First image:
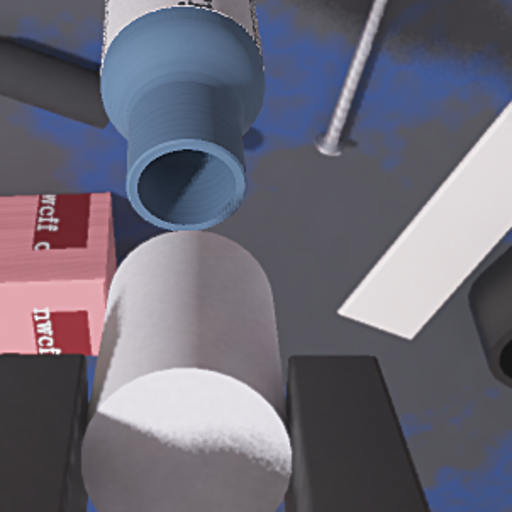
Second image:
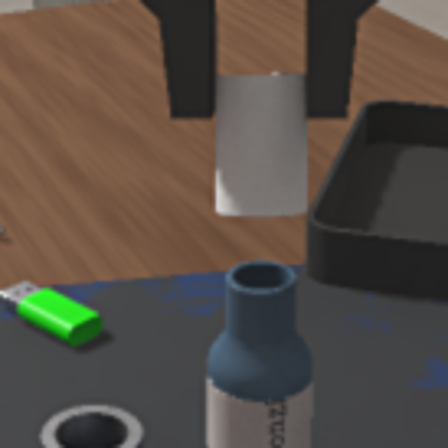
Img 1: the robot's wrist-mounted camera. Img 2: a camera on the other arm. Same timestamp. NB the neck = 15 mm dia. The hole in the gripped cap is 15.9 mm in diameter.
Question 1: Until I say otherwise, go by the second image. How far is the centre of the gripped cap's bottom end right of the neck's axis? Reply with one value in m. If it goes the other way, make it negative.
-0.0001
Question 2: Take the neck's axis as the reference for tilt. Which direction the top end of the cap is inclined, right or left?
It is inclined to the left.
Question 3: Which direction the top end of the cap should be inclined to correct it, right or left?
It should be inclined to the right.
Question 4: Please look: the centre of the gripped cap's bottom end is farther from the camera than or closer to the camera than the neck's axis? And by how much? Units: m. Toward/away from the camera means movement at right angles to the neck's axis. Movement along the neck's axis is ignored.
0.0030 m closer
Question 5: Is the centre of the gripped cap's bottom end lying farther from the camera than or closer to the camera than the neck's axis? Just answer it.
closer
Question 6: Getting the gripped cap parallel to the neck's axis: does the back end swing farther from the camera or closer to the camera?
closer
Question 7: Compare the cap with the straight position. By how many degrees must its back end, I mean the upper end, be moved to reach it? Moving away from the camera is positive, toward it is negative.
-19°
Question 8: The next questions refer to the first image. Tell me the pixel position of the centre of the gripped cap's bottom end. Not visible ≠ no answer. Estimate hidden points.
[190, 305]
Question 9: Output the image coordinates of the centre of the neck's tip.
[186, 188]
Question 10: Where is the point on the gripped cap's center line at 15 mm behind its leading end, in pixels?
[188, 380]
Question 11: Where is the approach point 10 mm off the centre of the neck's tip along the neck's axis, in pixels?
[188, 245]
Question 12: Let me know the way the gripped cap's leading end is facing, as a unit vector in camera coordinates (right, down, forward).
[0.01, -0.23, 0.97]
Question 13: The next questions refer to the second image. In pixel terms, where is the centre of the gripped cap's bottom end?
[262, 211]
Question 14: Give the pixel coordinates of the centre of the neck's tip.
[261, 276]
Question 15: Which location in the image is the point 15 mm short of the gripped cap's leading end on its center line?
[261, 138]
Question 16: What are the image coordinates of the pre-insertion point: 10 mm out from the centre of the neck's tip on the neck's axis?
[262, 233]
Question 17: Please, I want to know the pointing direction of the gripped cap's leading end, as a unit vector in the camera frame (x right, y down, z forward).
[0.01, 0.99, 0.10]
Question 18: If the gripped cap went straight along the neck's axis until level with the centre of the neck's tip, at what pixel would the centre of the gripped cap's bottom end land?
[261, 282]
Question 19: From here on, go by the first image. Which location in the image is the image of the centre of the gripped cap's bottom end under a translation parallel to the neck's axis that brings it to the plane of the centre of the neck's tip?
[187, 206]
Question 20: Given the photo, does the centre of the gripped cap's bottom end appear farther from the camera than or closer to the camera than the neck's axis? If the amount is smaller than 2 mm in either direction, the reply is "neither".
farther
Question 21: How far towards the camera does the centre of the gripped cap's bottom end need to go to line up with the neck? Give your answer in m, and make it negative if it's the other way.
0.0030
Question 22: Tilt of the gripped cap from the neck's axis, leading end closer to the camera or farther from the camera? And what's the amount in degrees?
19° farther
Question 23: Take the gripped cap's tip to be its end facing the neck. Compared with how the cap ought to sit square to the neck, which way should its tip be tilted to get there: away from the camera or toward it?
Toward it
